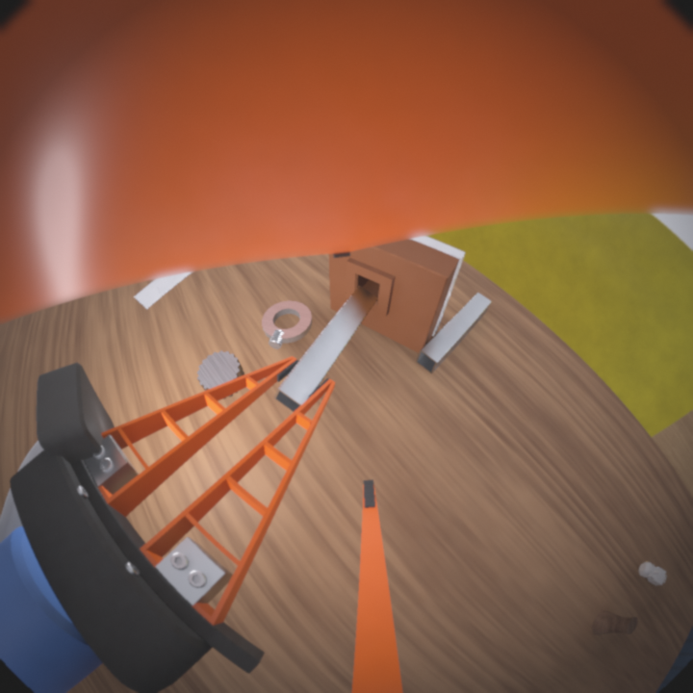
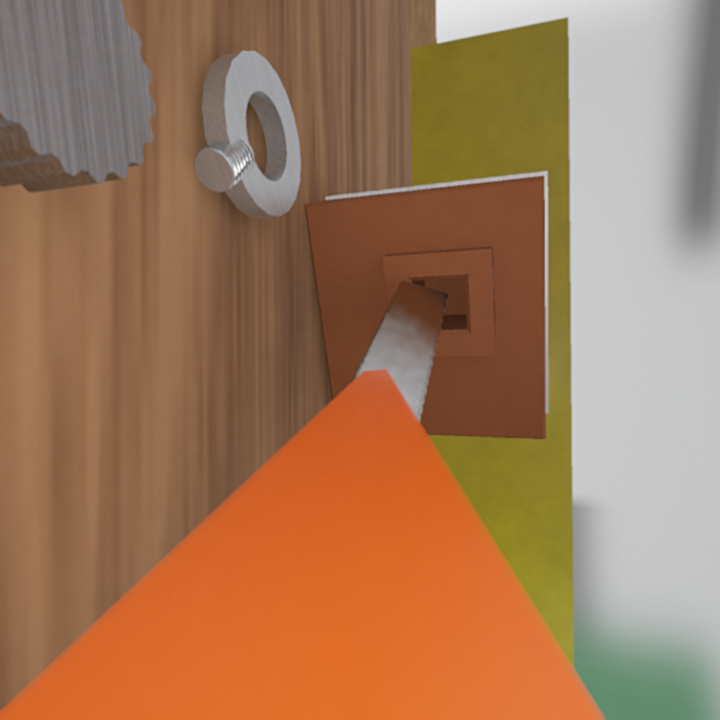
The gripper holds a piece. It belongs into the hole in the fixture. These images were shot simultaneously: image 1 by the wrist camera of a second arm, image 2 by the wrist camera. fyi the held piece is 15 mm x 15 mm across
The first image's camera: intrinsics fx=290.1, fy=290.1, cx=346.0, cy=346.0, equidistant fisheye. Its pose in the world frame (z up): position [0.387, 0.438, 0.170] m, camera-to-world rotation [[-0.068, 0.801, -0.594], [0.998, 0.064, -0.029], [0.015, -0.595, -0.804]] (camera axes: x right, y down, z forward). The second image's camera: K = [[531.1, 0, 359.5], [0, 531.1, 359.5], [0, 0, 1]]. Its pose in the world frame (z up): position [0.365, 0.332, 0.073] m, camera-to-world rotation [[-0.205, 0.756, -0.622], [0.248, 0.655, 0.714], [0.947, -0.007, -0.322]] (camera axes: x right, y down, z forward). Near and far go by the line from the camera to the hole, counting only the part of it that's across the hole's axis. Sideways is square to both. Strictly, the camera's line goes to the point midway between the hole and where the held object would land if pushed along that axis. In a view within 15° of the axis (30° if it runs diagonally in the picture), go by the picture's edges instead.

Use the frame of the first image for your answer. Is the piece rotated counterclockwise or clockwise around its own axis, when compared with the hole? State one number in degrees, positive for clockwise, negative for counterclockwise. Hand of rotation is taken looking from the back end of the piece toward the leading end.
21

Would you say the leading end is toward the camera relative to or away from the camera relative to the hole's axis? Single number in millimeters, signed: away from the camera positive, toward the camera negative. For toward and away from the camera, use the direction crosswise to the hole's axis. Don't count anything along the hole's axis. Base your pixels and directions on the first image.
5.3

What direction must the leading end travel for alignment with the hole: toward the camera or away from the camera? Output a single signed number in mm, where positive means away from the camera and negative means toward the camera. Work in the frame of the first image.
-5.3

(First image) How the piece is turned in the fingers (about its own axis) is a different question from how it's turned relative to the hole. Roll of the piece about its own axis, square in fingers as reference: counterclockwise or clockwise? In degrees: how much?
Clockwise, 21°

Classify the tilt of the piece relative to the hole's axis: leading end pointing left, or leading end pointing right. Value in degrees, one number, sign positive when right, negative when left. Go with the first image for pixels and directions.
-4

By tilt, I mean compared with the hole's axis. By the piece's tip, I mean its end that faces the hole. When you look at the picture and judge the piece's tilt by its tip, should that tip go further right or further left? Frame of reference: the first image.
The tip should go further right.

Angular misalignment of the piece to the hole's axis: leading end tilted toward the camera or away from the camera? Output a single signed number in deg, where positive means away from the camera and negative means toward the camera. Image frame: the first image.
7

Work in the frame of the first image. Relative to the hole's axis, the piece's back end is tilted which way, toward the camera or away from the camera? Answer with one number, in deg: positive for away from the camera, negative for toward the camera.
-7
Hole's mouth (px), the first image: [366, 289]
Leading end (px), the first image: [364, 298]
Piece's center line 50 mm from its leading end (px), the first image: [326, 349]
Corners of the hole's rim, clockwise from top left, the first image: [356, 275], [378, 285], [376, 303], [355, 293]
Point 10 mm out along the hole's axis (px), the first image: [358, 298]
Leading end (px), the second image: [417, 309]
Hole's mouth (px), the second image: [438, 306]
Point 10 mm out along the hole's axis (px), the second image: [433, 314]
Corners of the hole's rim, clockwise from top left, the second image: [411, 281], [464, 278], [466, 330], [415, 331]
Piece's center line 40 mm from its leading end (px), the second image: [397, 367]
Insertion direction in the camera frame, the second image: [0.30, -0.33, 0.89]
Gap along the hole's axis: 2.8 mm
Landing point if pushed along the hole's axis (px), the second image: [419, 306]
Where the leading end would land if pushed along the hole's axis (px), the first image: [366, 296]

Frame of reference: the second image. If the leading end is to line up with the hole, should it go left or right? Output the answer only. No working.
Right

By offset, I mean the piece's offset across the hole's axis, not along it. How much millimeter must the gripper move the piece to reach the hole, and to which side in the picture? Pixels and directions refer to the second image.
5.9 mm to the right

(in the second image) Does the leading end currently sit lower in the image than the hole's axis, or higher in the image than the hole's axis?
Lower

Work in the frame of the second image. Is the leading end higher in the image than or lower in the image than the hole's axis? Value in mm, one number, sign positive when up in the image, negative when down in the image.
-0.7
